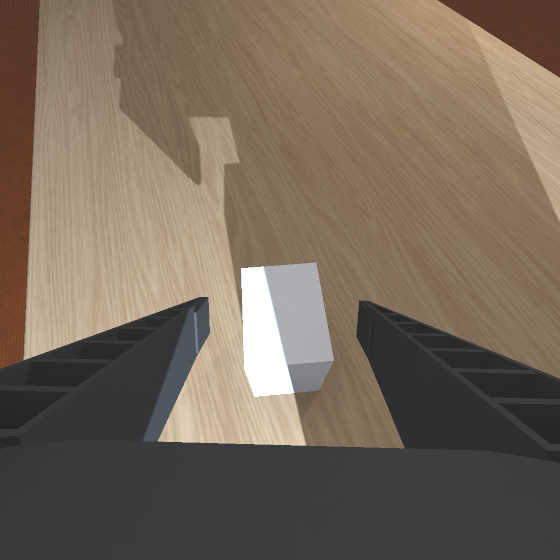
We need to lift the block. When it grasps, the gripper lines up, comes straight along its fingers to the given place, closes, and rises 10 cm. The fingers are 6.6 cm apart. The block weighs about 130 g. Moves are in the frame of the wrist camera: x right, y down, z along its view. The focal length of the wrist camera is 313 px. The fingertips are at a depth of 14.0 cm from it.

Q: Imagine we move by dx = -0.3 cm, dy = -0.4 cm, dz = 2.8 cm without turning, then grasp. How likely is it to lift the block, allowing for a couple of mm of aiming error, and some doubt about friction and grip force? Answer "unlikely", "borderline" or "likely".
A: likely
